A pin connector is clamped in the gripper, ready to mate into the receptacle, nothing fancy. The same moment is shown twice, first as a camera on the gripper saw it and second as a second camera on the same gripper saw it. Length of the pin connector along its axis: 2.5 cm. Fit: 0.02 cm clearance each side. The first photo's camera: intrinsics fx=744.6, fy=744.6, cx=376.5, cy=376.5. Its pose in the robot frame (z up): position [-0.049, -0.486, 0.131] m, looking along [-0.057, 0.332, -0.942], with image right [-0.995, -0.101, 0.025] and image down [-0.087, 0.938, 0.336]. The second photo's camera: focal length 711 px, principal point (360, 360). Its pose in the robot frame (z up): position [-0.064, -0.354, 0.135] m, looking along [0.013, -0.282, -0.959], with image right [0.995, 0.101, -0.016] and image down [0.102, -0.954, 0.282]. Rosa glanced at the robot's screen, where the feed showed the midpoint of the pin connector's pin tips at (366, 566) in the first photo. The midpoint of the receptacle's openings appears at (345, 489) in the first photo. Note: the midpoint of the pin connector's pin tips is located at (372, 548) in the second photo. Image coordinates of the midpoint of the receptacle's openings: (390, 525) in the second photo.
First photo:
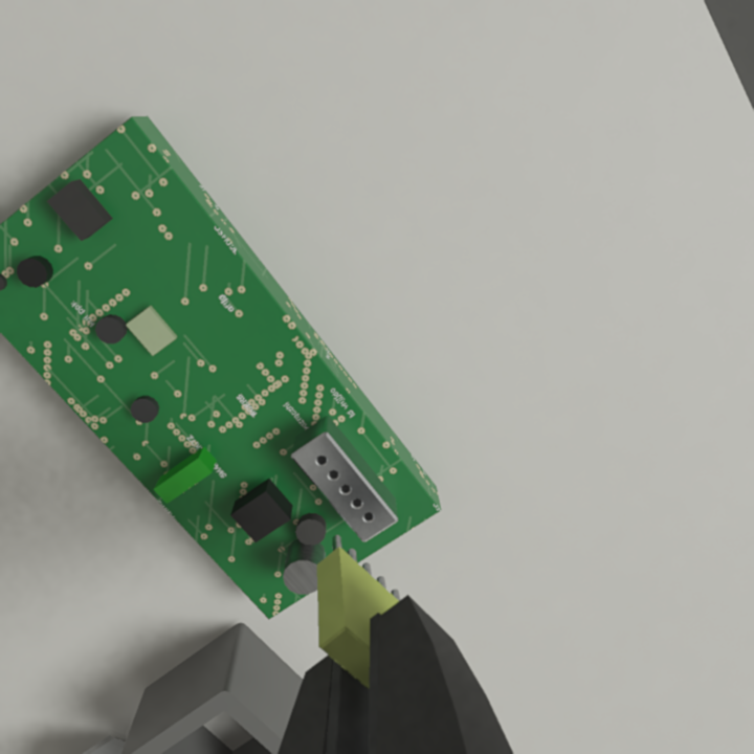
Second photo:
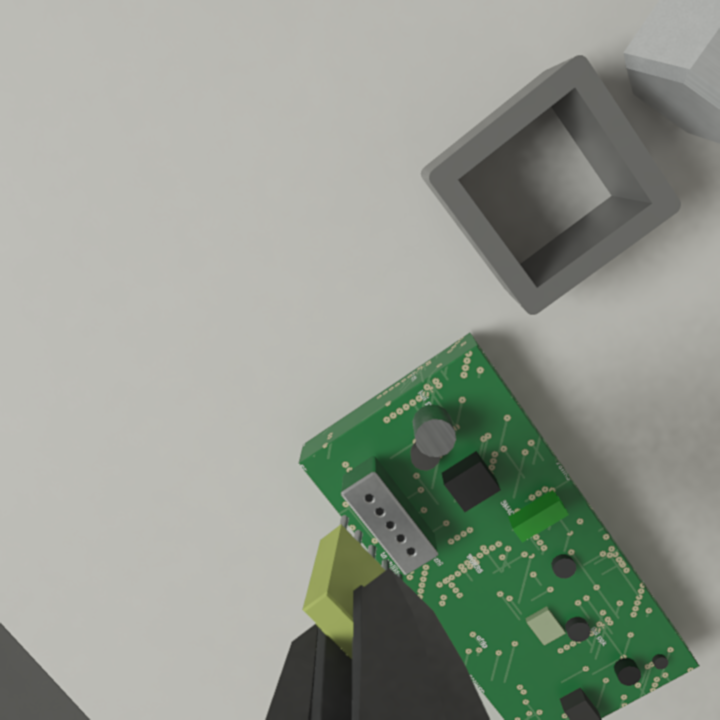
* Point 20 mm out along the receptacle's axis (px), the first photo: (343, 552)
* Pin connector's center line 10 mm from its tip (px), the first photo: (371, 605)
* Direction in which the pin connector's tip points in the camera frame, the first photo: [-0.09, -0.34, 0.94]
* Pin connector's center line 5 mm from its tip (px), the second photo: (370, 564)
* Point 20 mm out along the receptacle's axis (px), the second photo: (393, 587)
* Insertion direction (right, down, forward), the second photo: [0.02, -0.28, 0.96]
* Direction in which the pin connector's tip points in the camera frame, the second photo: [0.08, -0.28, 0.96]
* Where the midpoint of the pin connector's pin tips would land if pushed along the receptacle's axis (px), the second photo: (372, 502)
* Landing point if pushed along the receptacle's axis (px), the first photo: (365, 513)

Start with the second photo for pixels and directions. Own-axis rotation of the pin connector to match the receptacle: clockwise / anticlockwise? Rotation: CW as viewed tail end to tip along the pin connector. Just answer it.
Clockwise

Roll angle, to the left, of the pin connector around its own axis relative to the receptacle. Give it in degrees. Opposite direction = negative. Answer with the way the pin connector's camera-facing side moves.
6

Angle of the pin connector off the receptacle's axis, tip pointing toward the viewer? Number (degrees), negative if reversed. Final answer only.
0

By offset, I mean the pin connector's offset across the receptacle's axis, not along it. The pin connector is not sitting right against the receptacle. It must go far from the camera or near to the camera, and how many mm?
Far from the camera, by 5 mm.

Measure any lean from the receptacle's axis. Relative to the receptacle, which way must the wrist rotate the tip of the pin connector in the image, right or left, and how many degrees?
Left, 4 degrees

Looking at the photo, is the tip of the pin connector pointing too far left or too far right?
It's pointing too far right.

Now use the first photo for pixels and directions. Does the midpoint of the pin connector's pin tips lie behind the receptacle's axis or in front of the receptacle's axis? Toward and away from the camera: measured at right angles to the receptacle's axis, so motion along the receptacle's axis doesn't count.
Behind

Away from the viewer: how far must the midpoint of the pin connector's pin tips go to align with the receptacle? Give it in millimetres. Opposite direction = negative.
-5

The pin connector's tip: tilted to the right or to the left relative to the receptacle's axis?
Left

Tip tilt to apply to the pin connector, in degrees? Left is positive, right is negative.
-4°
